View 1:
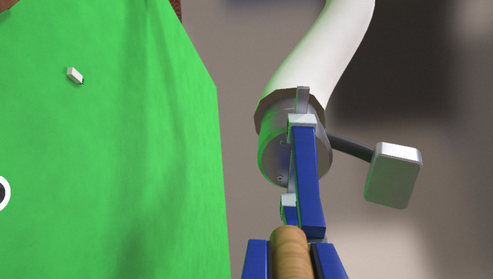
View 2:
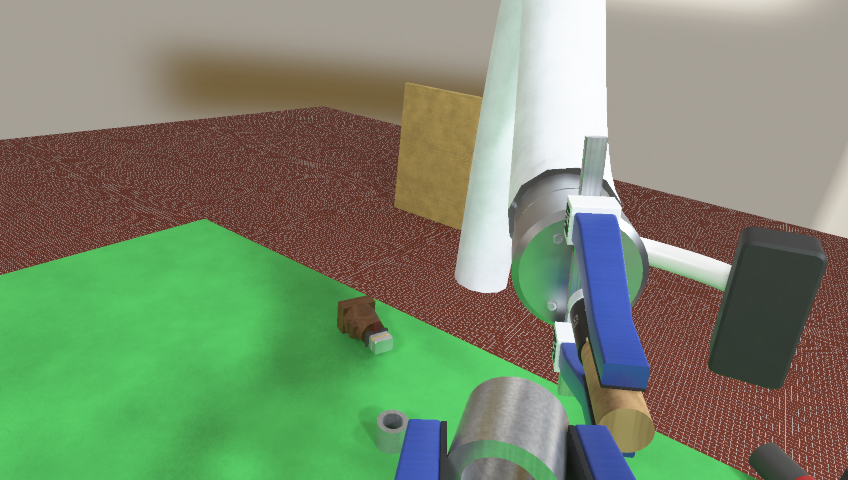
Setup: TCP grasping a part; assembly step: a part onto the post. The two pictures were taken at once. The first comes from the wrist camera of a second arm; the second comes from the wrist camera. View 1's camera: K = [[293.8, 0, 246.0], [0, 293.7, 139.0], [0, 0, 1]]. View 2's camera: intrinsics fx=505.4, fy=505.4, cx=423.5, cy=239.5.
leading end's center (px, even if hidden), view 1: (313, 264)
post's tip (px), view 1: (287, 240)
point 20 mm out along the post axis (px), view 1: (284, 211)
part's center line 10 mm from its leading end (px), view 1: (309, 252)
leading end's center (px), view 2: (516, 419)
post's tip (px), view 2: (625, 430)
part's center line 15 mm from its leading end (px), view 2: (505, 467)
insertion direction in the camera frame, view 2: [0.17, -0.34, 0.93]
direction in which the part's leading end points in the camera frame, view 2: [0.31, -0.35, 0.89]
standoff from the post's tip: 21 mm
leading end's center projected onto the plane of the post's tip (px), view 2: (515, 367)
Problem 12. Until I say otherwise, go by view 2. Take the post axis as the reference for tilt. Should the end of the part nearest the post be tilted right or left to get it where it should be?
left
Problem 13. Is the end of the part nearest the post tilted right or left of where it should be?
right
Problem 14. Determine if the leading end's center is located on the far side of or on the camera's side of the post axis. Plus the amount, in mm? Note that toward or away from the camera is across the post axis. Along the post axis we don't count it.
camera's side, 23 mm
